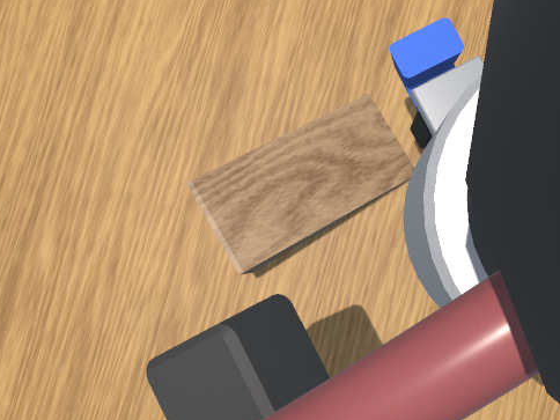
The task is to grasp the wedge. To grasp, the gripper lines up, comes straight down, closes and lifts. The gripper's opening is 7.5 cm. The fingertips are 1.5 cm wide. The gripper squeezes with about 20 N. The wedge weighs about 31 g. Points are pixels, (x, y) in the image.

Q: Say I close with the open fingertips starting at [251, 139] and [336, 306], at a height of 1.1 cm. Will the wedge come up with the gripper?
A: Yes
